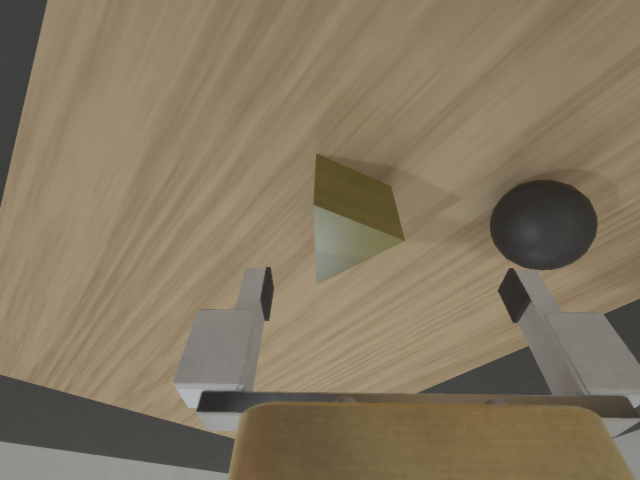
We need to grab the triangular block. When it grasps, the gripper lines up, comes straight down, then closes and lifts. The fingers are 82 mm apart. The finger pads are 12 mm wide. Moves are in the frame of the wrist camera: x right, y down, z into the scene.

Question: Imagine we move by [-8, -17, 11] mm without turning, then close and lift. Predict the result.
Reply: It's held firmly, and lifts cleanly.

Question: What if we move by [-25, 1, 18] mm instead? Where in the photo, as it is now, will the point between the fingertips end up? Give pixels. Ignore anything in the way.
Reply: [317, 276]

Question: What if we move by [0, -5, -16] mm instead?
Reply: [397, 266]

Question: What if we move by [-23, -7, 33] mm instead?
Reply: [321, 255]
